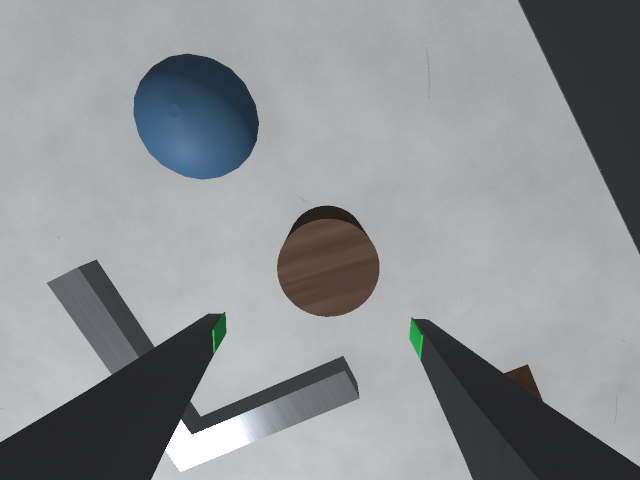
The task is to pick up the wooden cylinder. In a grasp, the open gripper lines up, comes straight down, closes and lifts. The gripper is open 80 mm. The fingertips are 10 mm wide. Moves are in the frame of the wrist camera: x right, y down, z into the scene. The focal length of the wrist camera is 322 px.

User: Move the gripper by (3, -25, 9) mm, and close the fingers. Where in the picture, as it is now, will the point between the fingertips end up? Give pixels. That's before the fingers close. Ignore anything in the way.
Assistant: (323, 267)

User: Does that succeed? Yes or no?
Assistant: Yes

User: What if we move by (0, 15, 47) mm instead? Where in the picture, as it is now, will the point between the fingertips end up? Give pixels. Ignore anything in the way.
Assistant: (318, 329)

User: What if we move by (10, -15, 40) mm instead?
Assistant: (336, 279)
